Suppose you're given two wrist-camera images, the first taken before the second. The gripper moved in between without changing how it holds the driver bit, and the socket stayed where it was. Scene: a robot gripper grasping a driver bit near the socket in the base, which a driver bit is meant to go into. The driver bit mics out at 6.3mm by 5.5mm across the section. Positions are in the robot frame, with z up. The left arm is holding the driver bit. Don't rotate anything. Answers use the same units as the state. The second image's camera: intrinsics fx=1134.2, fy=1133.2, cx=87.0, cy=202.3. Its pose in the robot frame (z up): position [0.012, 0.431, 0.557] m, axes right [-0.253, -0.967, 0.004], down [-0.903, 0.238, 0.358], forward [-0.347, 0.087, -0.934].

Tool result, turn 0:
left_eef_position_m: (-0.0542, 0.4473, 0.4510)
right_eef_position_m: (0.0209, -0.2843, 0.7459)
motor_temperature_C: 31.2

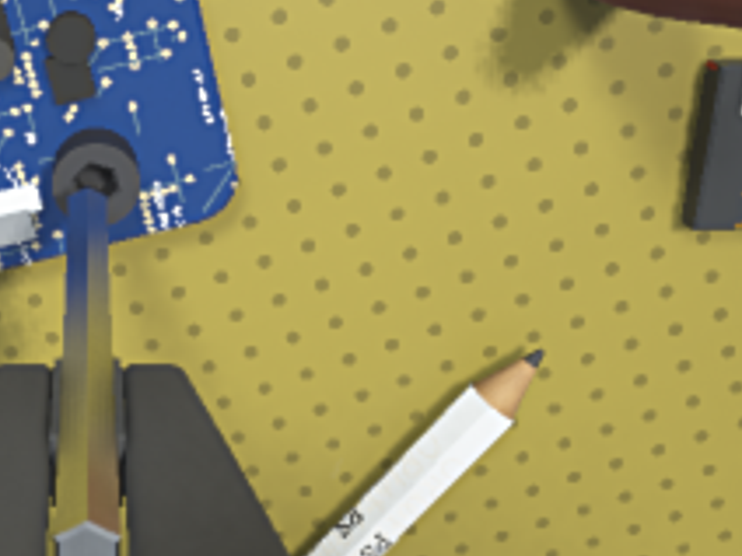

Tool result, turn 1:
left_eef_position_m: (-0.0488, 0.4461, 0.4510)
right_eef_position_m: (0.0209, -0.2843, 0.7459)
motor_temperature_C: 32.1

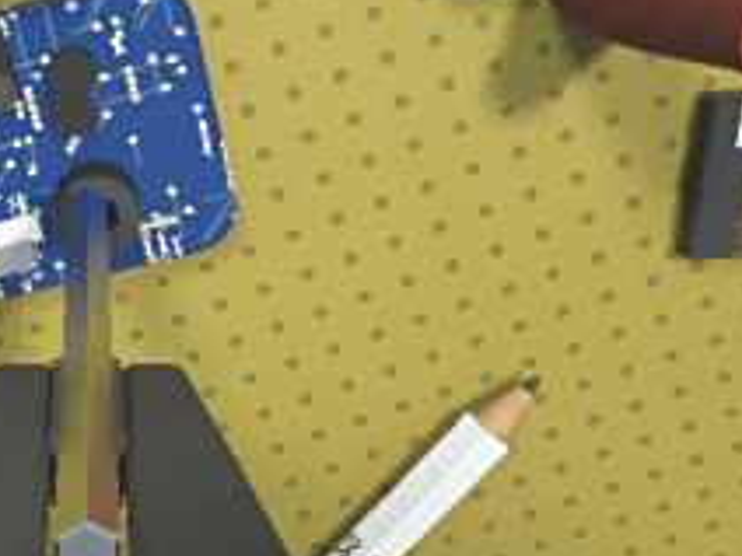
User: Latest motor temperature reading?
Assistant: 32.1 C
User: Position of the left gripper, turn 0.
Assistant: (-0.0542, 0.4473, 0.4510)
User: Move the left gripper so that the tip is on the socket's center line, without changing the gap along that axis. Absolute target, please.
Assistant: (-0.0554, 0.4462, 0.4510)
